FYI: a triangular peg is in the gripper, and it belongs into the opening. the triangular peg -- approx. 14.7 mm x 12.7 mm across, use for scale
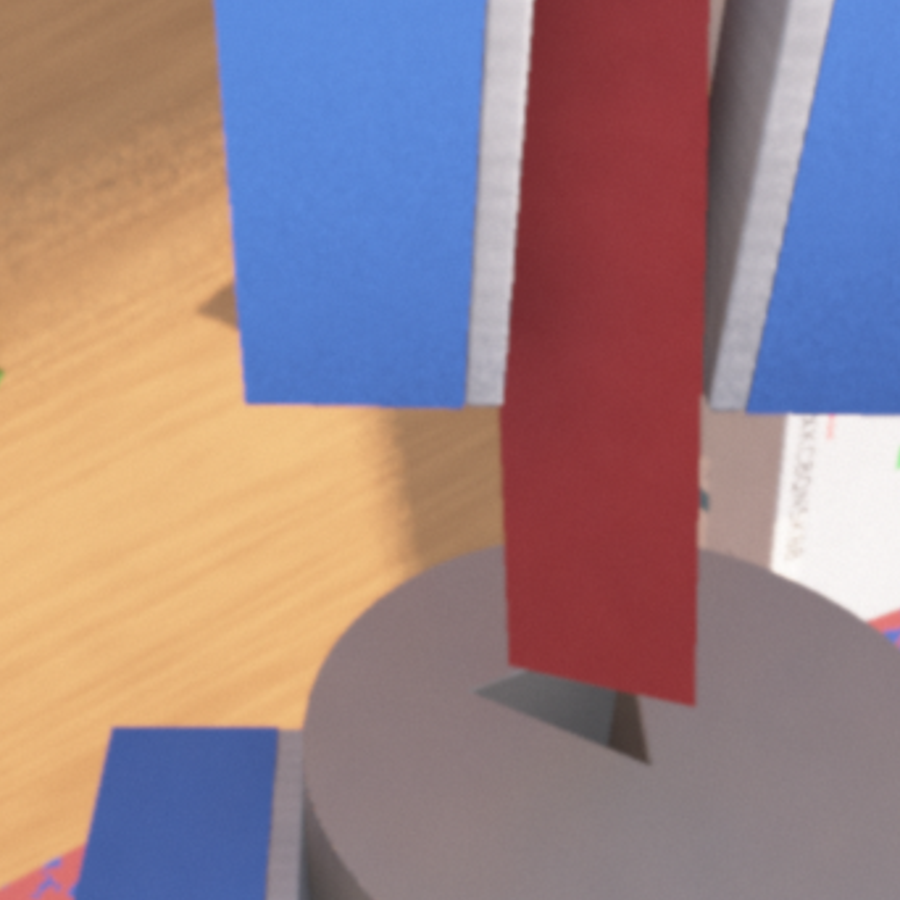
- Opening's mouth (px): [581, 692]
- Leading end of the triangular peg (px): [624, 663]
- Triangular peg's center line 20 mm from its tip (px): [623, 396]
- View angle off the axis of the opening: 47 deg
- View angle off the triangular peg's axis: 65 deg
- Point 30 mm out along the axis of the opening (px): [628, 358]
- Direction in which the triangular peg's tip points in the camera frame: [0.08, 0.92, 0.38]
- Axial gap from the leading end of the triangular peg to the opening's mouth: 7 mm
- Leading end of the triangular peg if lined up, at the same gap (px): [591, 622]
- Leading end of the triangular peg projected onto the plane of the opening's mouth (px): [612, 734]
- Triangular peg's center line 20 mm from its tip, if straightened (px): [662, 430]

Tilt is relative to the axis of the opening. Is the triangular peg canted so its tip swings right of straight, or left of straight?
Right

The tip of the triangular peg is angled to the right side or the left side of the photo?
It is angled to the right side.

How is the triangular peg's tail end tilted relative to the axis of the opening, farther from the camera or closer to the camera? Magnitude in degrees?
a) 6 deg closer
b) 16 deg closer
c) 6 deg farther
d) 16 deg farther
d

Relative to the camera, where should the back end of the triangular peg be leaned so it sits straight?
Toward the camera

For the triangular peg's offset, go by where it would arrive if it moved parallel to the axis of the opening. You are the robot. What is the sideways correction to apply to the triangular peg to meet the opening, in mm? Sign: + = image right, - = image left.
-3 mm

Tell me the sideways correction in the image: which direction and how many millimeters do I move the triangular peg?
Left, 3 mm

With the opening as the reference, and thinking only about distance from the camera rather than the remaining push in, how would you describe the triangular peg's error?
Closer to the camera than the target

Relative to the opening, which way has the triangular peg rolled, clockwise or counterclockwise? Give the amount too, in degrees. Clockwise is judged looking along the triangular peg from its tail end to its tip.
4 deg clockwise
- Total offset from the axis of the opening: 5 mm
